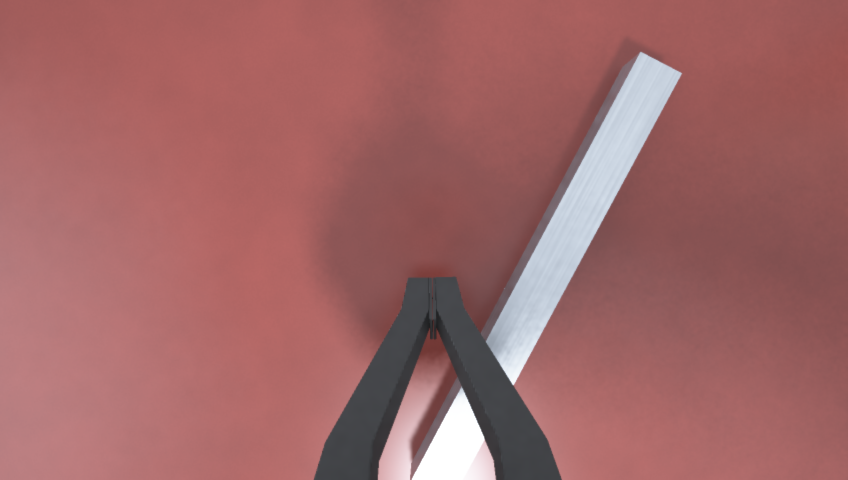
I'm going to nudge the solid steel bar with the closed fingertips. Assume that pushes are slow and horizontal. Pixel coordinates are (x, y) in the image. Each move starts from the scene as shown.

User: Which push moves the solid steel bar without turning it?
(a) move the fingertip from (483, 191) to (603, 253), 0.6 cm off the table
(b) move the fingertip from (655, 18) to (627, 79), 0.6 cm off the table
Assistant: (b)

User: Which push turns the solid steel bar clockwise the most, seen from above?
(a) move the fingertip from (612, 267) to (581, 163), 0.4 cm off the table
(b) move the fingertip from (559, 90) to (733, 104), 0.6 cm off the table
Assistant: (b)
